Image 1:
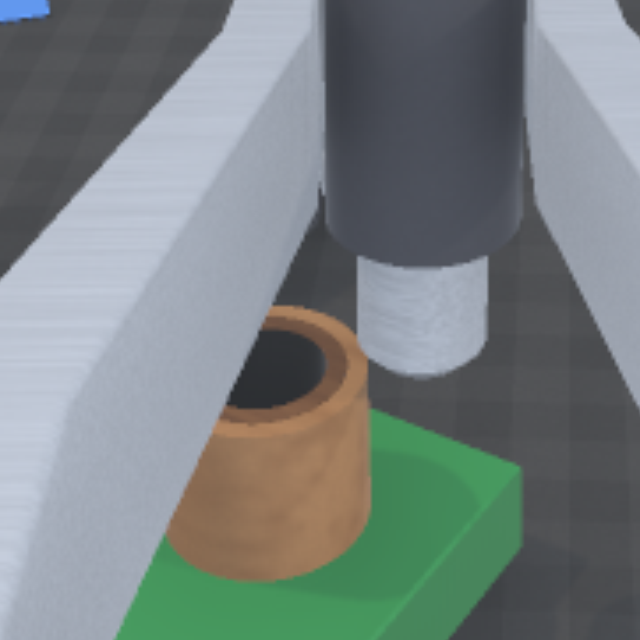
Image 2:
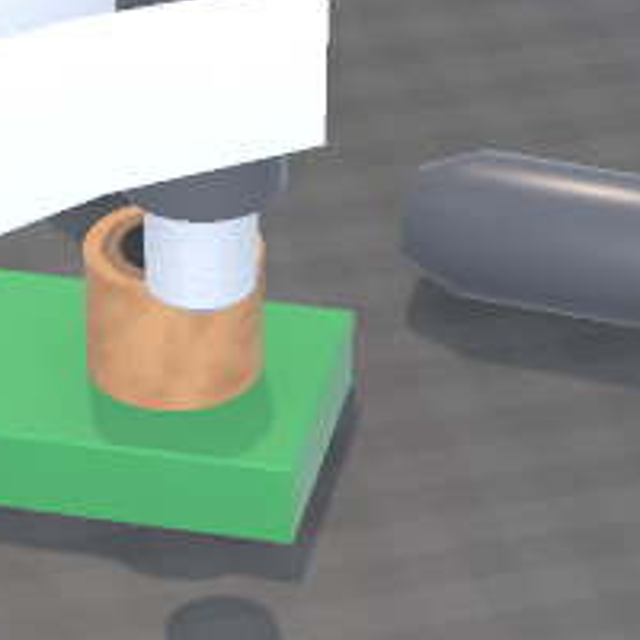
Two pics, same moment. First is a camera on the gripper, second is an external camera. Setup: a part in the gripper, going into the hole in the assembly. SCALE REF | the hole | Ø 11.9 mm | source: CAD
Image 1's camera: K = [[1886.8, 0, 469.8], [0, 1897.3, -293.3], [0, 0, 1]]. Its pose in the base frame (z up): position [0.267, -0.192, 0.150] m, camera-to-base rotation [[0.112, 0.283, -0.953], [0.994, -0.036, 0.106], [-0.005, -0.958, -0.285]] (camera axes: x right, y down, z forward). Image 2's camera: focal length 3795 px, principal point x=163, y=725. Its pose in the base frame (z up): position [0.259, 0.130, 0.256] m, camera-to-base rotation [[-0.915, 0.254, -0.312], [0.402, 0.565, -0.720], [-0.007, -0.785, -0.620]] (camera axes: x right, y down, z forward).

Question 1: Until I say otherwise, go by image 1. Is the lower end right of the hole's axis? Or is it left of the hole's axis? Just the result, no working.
Right

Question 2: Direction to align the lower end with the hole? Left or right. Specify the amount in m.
Left, 0.0146 m

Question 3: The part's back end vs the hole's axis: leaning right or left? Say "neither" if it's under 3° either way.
neither

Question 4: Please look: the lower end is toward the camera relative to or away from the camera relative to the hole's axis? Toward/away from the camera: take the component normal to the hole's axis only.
Toward

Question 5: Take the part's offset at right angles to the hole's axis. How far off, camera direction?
2.8 mm too close to the camera.
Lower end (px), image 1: x=421, y=349
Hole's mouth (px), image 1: x=261, y=368
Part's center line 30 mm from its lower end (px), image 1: x=424, y=47
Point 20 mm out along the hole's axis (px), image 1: x=253, y=173
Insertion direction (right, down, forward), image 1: [0.00, 0.96, 0.29]
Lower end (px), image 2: x=200, y=292
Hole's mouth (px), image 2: x=173, y=245
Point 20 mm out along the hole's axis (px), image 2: x=172, y=82
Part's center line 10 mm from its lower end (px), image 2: x=201, y=211
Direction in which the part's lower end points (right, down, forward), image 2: [0.00, 0.77, 0.64]
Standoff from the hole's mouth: 0.0030 m
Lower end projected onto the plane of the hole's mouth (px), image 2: x=200, y=317
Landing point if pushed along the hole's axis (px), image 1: x=421, y=378
